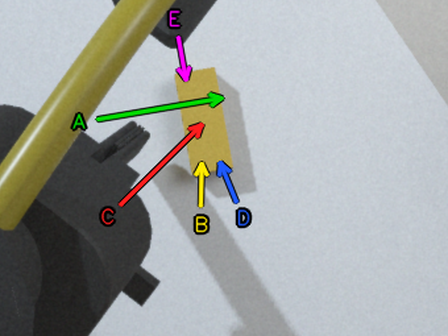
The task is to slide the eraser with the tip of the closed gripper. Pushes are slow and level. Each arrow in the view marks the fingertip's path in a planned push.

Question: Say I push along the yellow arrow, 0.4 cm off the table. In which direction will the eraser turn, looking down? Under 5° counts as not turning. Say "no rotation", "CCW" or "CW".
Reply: no rotation
